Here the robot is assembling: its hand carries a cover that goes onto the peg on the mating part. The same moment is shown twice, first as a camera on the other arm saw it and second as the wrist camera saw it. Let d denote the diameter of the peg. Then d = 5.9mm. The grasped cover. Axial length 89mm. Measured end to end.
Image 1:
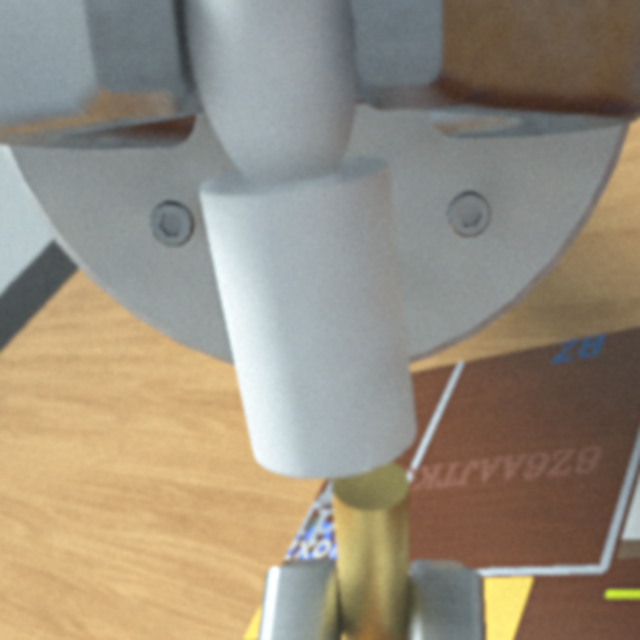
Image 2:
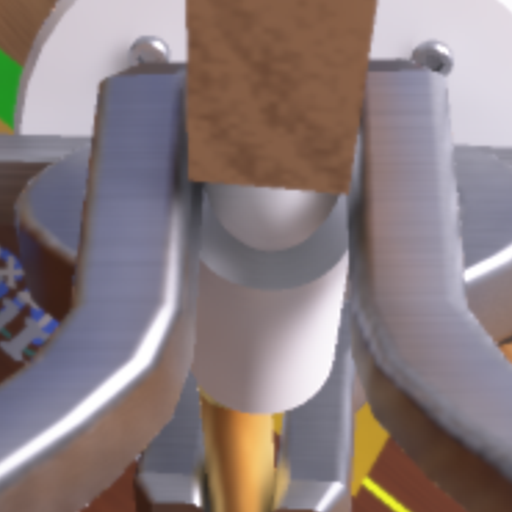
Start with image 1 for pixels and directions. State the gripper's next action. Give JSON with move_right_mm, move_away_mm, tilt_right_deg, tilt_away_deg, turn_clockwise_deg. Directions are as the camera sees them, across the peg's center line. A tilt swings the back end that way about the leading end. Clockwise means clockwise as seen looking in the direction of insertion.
{"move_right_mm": 2.4, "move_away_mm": -0.3, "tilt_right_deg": 5, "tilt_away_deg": -15, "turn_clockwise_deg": 0}
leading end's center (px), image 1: (335, 442)
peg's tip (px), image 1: (370, 483)
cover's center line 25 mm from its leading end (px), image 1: (274, 51)
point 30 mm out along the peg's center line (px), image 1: (353, 56)
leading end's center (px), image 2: (260, 348)
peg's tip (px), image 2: (233, 380)
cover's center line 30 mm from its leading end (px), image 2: (277, 109)
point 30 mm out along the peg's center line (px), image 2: (210, 77)
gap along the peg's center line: 4.0 mm
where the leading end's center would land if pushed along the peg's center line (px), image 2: (262, 382)
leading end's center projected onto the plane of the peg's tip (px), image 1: (338, 482)

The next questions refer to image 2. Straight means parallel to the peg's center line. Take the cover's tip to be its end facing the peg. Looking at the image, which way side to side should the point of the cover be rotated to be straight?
Right
